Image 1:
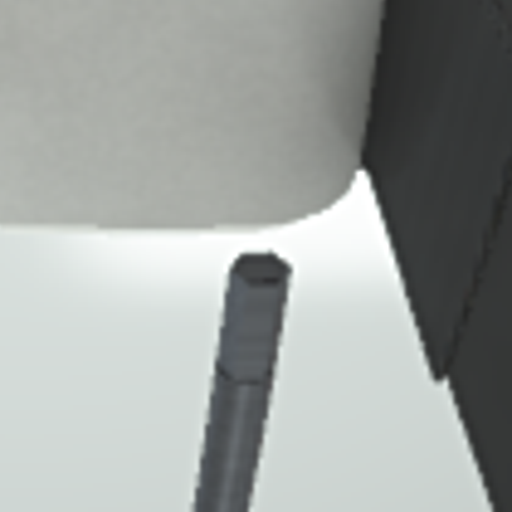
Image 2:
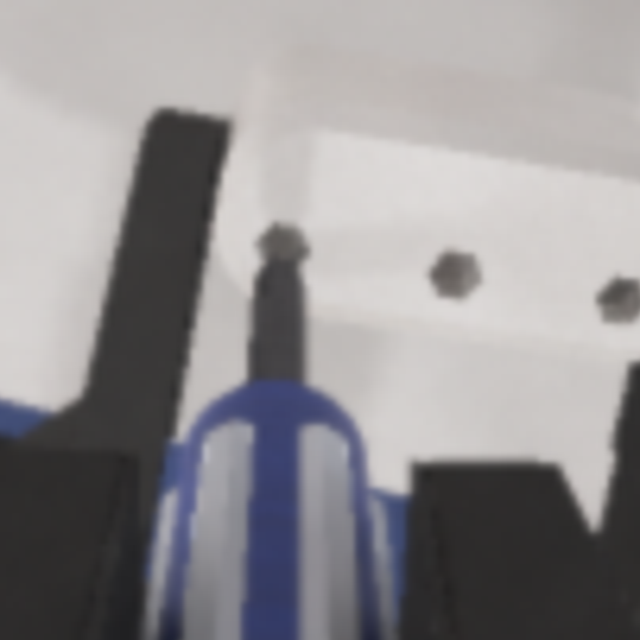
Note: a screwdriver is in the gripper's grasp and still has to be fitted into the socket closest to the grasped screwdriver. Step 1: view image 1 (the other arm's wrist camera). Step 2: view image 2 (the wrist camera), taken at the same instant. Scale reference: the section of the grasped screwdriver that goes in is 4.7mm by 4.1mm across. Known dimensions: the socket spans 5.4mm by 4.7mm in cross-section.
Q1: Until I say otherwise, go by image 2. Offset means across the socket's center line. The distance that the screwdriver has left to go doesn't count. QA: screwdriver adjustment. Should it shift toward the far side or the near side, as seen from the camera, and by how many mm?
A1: Near side, 1.1 mm
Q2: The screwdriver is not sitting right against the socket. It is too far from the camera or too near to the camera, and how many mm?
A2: Too far from the camera, by 1.1 mm.
